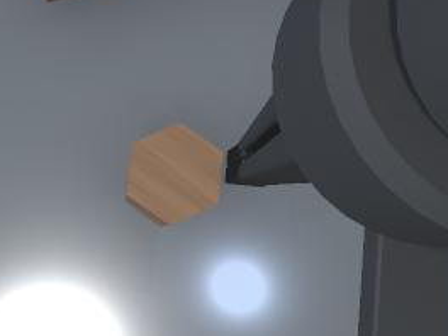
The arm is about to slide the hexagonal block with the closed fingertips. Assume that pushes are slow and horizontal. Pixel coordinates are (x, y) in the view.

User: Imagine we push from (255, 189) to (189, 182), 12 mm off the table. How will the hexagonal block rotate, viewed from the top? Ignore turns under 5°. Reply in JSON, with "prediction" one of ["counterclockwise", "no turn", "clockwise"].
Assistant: {"prediction": "no turn"}

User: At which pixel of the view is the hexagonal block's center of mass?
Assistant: (168, 178)

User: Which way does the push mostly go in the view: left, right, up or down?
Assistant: left
